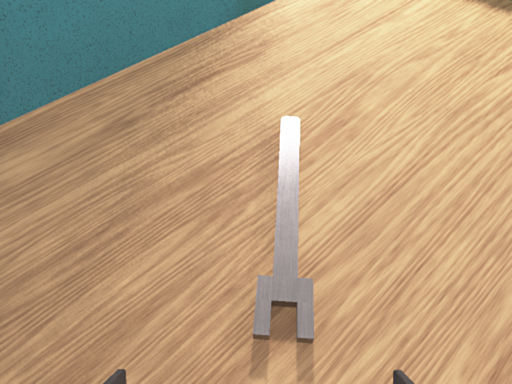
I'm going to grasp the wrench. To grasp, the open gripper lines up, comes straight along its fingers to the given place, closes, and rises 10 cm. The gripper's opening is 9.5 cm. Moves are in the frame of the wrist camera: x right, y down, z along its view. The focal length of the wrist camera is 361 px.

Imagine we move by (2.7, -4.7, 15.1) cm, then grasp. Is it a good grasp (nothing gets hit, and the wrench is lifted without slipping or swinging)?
Yes

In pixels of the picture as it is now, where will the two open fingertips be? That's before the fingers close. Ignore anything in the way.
(231, 217) and (353, 216)

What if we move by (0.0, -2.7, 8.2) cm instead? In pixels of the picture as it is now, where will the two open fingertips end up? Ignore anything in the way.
(176, 259) and (339, 259)

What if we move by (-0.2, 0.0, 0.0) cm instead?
(121, 377) and (388, 377)

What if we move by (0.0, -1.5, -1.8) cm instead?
(106, 356) and (416, 357)

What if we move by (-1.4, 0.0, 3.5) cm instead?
(123, 337) and (333, 337)

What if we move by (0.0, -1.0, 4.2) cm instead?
(158, 309) and (358, 309)

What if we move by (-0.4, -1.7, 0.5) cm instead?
(121, 323) and (377, 323)
